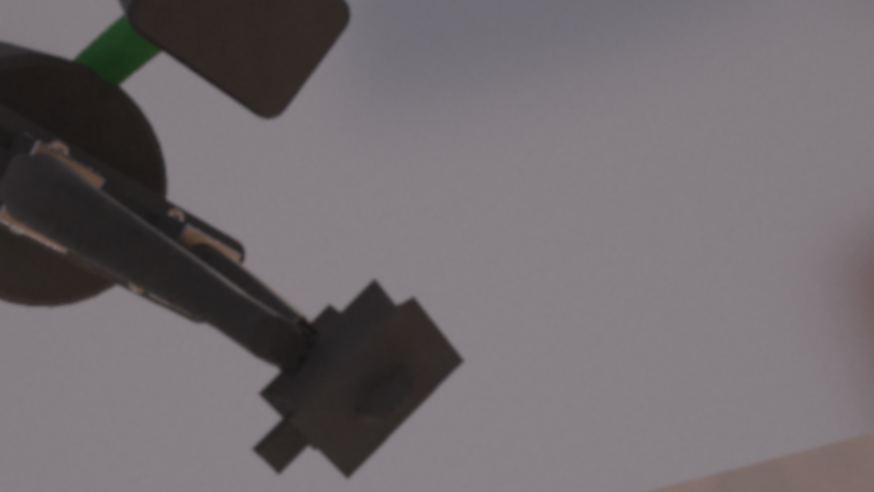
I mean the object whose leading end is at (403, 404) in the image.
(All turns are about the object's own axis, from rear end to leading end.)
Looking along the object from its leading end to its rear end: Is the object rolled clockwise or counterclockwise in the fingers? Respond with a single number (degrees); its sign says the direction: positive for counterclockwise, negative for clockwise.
-18

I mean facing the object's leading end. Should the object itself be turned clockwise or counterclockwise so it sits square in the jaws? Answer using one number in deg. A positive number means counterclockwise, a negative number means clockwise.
+18

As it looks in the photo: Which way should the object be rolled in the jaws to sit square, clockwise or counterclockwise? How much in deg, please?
18 deg counterclockwise
